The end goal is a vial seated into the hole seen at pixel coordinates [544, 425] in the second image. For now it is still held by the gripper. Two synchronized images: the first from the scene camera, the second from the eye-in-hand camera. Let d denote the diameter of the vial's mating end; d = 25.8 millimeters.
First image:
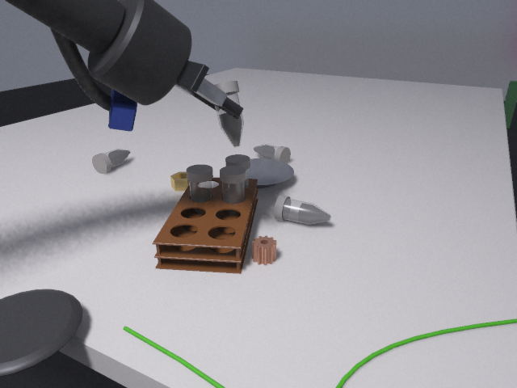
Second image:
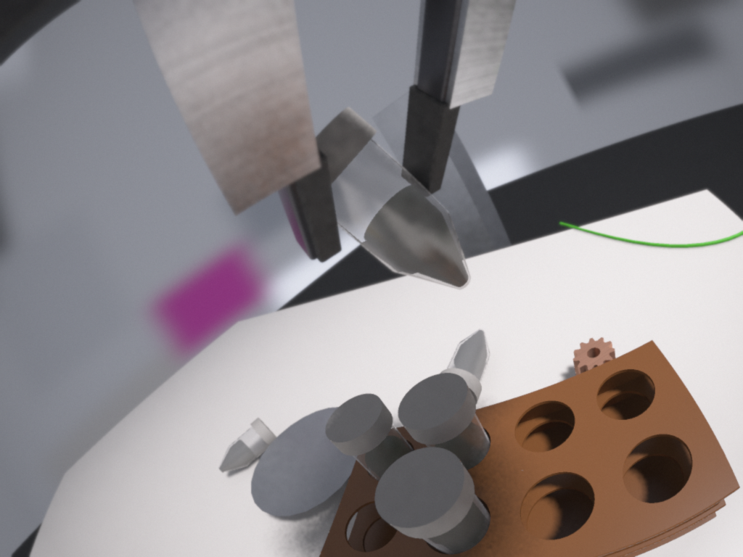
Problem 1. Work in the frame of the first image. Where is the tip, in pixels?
(237, 147)
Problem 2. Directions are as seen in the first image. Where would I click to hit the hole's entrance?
(228, 214)
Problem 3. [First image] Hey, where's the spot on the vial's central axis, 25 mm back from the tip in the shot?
(231, 123)
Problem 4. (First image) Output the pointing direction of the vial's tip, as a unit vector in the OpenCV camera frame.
[0.22, 0.96, 0.15]
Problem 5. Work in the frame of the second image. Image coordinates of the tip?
(463, 282)
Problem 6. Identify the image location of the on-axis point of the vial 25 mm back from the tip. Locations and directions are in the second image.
(414, 235)
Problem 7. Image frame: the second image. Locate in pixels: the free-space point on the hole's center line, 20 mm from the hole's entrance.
(536, 397)
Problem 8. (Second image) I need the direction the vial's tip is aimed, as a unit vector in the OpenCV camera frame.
[0.74, 0.58, 0.34]
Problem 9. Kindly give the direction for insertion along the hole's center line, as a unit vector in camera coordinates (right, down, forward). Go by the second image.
[0.50, 0.83, 0.24]
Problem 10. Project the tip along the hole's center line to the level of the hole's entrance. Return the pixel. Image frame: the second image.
(520, 415)
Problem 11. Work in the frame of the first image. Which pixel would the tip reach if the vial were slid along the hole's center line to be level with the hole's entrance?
(238, 210)
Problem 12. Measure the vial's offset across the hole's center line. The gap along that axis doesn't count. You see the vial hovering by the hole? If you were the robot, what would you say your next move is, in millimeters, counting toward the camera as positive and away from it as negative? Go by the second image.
+11.2 mm
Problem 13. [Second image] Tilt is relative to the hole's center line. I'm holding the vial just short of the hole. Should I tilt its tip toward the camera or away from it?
Toward the camera.
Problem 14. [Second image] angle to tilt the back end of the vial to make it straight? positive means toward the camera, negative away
-13°
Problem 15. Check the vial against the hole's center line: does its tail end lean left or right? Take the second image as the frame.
left
